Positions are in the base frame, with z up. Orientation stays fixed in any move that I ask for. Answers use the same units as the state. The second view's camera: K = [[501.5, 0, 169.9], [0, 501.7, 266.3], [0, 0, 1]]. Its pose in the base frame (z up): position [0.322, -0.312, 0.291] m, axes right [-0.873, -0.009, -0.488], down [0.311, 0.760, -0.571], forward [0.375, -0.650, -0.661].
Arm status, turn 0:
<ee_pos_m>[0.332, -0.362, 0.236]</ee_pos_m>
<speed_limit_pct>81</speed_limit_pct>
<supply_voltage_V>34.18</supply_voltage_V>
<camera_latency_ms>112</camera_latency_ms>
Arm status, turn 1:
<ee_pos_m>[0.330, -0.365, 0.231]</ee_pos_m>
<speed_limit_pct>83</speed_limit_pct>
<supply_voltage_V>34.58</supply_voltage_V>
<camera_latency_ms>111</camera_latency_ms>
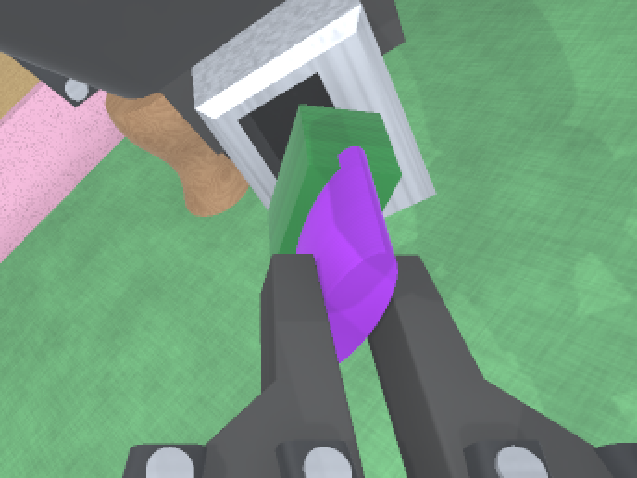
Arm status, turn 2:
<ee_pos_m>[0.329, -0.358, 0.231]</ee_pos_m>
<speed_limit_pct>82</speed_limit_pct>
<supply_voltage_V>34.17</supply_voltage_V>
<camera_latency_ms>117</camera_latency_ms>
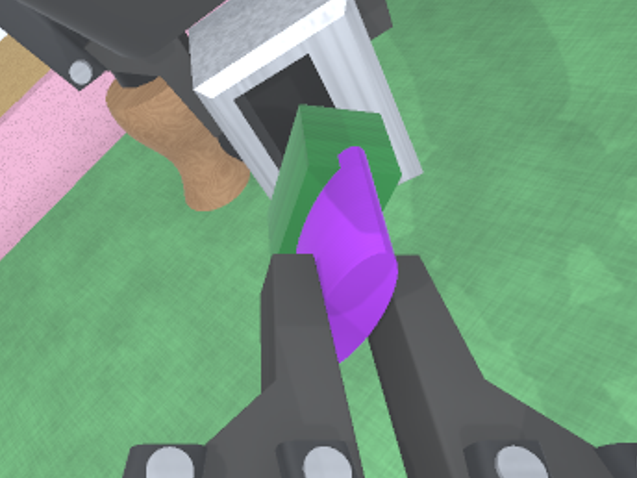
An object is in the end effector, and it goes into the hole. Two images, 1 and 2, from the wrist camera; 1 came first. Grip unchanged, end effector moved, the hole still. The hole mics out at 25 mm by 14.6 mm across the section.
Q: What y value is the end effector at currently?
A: -0.358
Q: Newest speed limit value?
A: 82%
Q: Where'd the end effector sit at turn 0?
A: [0.332, -0.362, 0.236]
